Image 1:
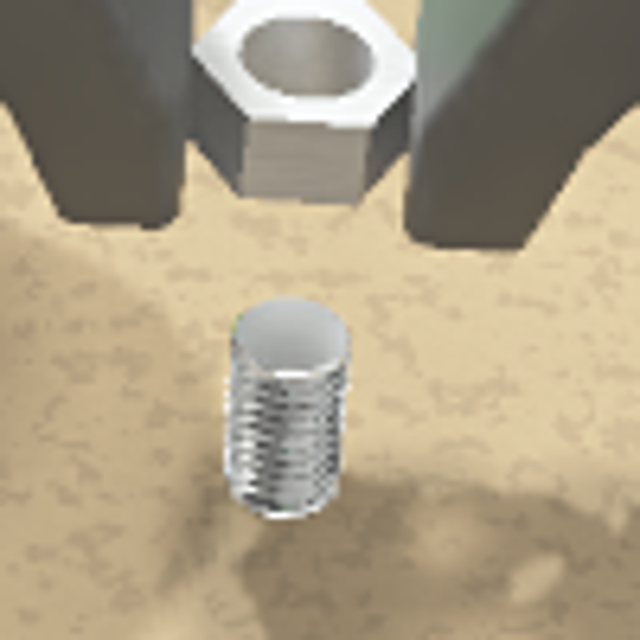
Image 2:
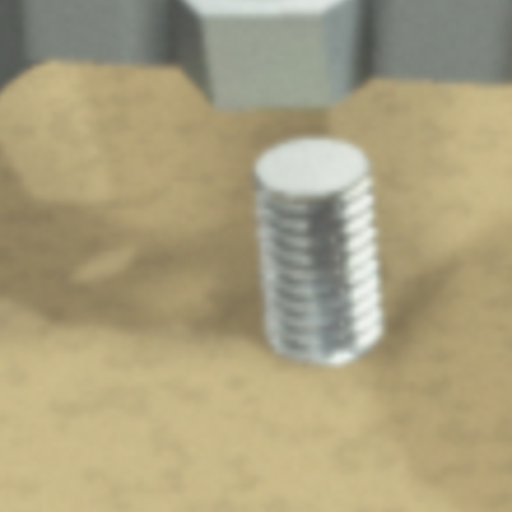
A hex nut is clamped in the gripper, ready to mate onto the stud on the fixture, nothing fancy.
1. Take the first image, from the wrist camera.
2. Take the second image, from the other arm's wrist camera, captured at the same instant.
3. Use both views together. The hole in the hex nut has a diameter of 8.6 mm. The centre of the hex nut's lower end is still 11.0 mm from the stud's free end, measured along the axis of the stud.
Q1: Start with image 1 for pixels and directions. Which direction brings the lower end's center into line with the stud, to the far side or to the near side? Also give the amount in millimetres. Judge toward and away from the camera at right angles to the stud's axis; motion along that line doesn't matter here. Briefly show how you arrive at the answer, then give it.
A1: Image 1: lower end at [295, 140], stud at [291, 334]
Image 2: lower end at [289, 64], stud at [311, 166]
Let g be the gap along the axis, d the offset away from image 1's camera, and s the offset to the right in image 1
s ≈ -0.6 mm
In image 1 it looks 12.4 mm out along the axis: 0.74 g + 0.67 d = 12.4
In image 2 it looks 6.5 mm out along the axis: 0.87 g - 0.48 d + 0.12 s = 6.5
Solving: g = 11.0 mm, d = 6.3 mm
So: near side, 6.3 mm

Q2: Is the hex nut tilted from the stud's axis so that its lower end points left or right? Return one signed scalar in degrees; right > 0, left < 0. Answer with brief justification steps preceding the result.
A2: Lower end at [295, 140]
10 mm back along its center line: [313, 16]
If it were straight, that would be at [304, 13]
The difference has a component of 9.1 px right
At about 16.34 px/mm, that's 9.1 / 16.34 = 0.6 mm
Its upper end leans asin(0.6 / 10) = 3° that way, so its lower end points left
So: -3

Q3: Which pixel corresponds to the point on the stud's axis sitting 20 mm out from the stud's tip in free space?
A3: [308, 88]

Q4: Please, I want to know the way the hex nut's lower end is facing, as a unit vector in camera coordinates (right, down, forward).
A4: [-0.11, 0.63, 0.77]

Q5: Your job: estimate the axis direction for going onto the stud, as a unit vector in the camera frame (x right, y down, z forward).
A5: [-0.06, 0.65, 0.76]

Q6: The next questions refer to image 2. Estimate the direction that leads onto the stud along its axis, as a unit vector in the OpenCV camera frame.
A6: [0.00, 0.80, 0.60]

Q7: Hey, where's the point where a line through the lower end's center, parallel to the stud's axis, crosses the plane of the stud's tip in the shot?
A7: [300, 214]

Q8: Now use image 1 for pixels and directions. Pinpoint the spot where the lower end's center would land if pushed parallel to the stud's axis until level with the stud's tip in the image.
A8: [286, 270]
